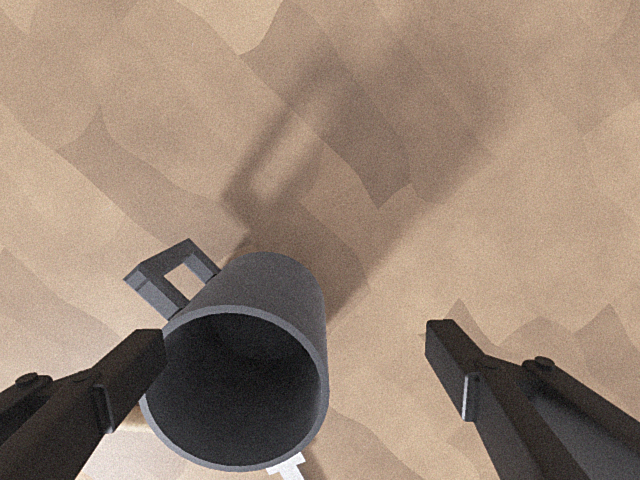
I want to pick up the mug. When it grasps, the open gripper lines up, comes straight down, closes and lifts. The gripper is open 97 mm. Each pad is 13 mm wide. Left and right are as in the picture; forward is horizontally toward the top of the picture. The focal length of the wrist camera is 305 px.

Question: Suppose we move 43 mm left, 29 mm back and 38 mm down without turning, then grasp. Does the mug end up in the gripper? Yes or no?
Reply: No

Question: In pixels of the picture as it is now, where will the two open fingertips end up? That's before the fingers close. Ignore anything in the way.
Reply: [123, 355] and [311, 349]

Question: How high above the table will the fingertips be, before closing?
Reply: 62 mm
